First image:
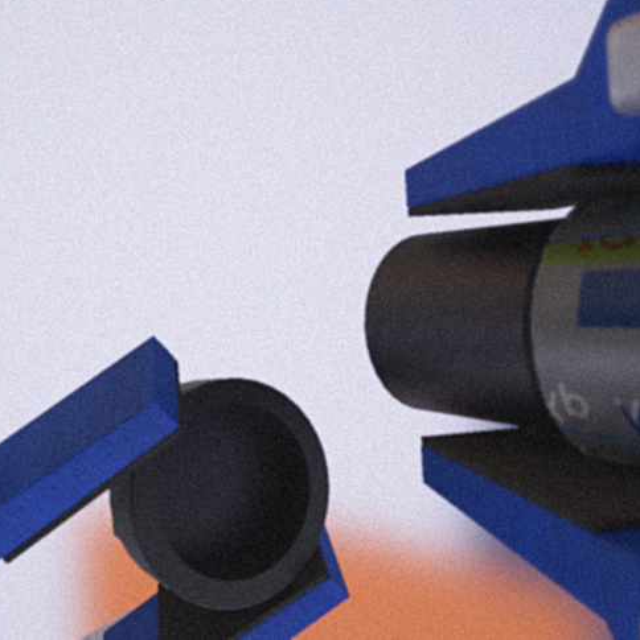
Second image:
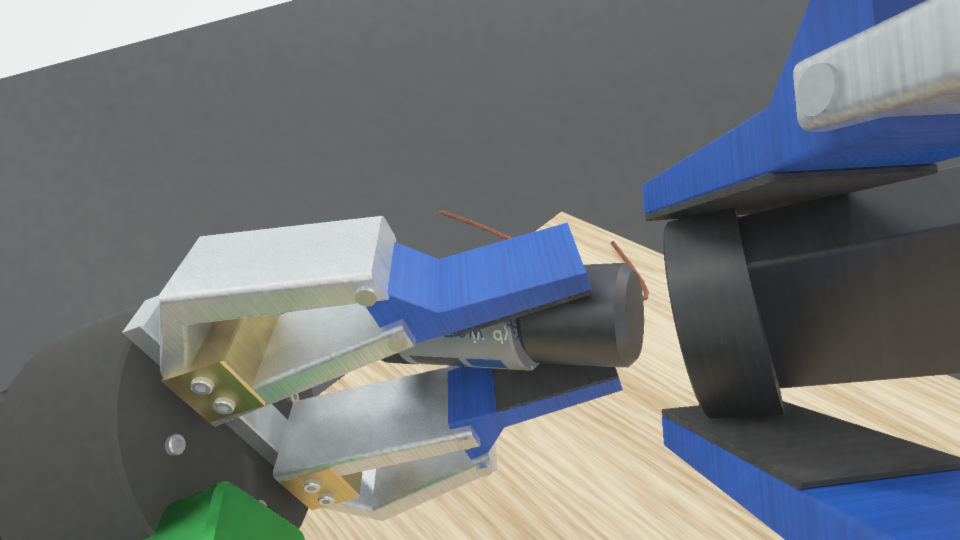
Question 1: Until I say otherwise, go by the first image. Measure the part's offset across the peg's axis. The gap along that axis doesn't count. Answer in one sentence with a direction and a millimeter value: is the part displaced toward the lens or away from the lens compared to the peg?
It is displaced 15 mm toward the lens.

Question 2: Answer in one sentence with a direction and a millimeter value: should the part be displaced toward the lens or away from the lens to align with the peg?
It should be displaced 15 mm away from the lens.

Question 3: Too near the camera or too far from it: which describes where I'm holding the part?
Too near the camera.

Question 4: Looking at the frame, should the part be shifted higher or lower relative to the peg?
Higher

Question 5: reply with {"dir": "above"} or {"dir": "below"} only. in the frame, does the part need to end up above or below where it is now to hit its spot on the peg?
{"dir": "above"}

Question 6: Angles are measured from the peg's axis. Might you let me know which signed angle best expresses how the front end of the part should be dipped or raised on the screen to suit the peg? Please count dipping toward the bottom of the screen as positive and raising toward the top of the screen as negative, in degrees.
+6°

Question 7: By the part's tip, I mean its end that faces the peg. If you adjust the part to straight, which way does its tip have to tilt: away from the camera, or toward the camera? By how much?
Away from the camera, 8 degrees

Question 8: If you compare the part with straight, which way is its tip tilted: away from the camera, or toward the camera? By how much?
Toward the camera, 8 degrees
